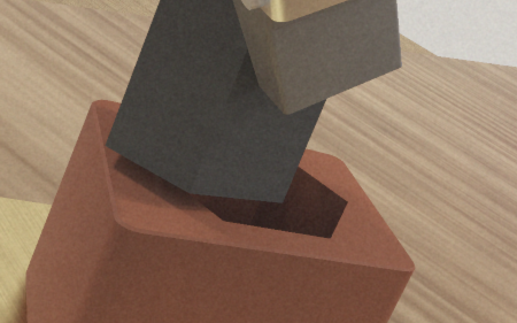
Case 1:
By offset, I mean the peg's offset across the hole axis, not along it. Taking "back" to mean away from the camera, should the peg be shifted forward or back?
back

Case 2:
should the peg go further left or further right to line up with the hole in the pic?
further right

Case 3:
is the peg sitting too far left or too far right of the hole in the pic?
too far left

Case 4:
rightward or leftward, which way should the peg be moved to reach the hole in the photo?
rightward

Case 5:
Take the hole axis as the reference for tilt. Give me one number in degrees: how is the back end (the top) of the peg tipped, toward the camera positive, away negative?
-3°

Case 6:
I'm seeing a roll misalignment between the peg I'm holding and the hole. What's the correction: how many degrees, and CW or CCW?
11° CW
